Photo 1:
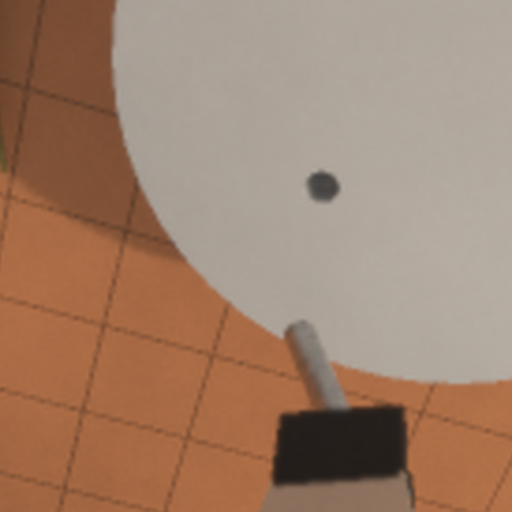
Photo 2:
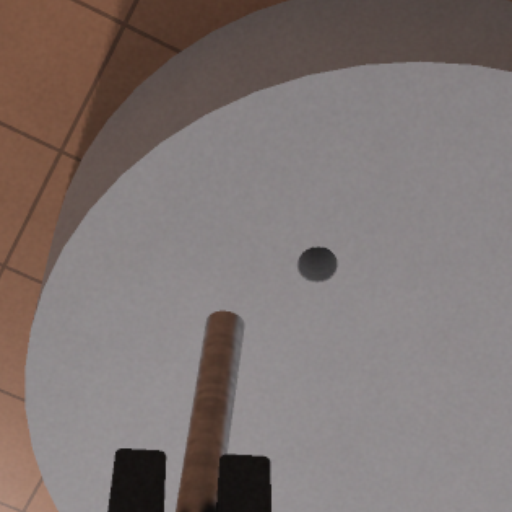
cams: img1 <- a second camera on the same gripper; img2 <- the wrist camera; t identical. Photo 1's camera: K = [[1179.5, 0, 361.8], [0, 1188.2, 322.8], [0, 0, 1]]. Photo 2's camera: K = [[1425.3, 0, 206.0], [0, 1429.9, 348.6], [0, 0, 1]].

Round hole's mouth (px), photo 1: (321, 187)
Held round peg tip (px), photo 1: (299, 333)
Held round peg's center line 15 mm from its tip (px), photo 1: (329, 404)
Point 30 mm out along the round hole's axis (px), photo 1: (308, 301)
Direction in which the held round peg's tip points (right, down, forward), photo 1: [-0.28, -0.56, 0.78]
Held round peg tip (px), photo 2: (225, 323)
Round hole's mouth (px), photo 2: (317, 264)
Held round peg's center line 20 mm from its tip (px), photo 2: (202, 478)
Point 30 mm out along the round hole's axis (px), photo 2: (329, 410)
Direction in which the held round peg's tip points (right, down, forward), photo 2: [0.12, -0.76, 0.64]
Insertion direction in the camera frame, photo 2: [0.03, -0.54, 0.84]
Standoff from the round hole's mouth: 0.0199 m
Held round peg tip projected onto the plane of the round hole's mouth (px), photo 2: (227, 234)
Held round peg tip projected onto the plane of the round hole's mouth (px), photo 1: (308, 257)
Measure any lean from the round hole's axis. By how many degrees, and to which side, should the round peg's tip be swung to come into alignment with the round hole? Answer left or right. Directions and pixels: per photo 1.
18 degrees, right
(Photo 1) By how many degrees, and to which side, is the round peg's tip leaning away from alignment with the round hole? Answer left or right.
18 degrees, left
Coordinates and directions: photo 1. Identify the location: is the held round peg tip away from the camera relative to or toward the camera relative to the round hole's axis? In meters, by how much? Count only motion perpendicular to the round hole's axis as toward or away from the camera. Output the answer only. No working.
Away, 0.0115 m
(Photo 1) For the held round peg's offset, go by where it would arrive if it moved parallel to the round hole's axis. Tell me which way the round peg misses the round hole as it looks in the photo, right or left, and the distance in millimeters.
Left, 0.6 millimeters
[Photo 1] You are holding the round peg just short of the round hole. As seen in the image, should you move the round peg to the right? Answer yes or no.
Yes
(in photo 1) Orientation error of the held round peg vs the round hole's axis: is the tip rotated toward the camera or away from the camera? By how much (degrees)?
Toward, 1 deg
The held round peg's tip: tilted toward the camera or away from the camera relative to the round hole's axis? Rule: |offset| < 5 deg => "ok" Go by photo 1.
ok
